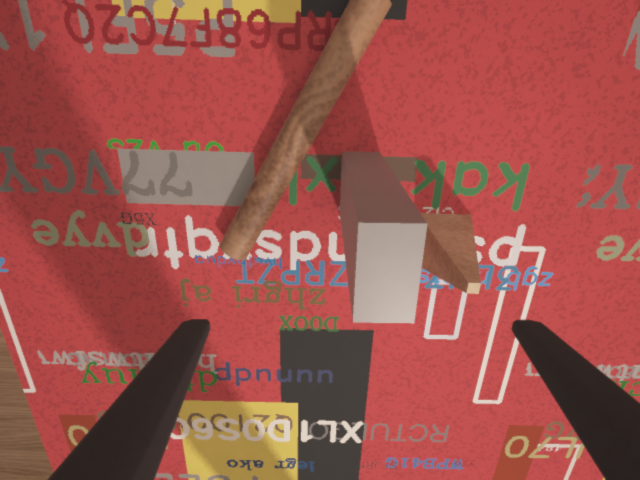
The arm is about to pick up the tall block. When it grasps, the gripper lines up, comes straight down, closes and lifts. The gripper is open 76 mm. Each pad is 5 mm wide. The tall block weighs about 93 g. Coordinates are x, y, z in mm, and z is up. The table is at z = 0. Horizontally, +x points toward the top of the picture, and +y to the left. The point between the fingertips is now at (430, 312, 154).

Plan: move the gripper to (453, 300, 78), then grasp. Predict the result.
The fingers miss it, and close on air.

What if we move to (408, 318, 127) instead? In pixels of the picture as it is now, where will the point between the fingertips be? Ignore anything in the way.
(331, 332)

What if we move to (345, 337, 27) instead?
(296, 315)

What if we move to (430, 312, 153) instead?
(360, 324)

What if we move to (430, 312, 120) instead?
(351, 263)
